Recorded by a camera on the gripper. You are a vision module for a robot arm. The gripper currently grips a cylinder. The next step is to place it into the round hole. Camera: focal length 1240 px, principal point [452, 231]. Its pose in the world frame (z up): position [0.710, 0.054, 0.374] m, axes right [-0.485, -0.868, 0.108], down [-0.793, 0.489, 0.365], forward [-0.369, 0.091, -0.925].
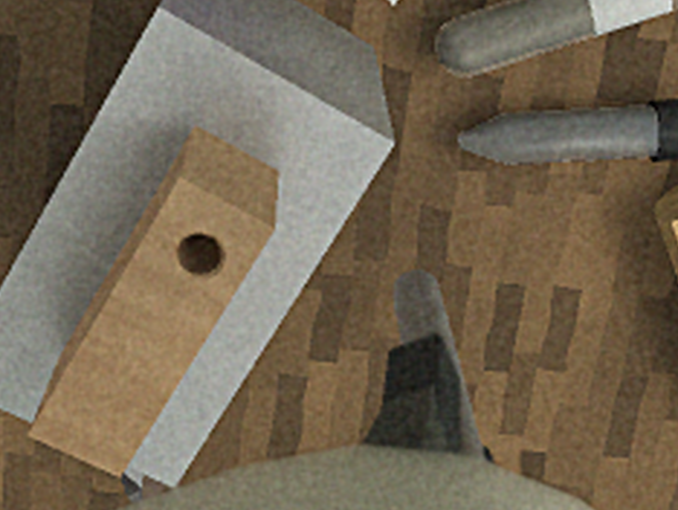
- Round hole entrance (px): [198, 255]
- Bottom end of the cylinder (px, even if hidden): [415, 289]
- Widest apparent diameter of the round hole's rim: 45 px
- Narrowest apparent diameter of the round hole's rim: 41 px
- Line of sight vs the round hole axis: 23°
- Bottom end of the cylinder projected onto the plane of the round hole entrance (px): [405, 238]
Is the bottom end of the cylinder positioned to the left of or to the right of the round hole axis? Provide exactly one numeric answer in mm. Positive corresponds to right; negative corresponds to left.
42.3
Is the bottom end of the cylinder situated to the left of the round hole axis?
No
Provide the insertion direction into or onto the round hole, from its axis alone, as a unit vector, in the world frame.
[0.00, 0.00, -1.00]
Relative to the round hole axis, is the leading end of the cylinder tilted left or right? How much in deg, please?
0°
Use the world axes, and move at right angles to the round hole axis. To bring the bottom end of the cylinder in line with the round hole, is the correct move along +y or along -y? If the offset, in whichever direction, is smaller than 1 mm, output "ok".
+y
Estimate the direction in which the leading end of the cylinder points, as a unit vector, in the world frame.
[-0.02, 0.02, -1.00]
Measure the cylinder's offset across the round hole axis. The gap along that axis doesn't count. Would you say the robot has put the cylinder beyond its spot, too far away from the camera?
No
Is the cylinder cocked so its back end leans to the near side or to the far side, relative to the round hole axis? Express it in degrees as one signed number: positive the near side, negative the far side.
2
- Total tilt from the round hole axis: 2°
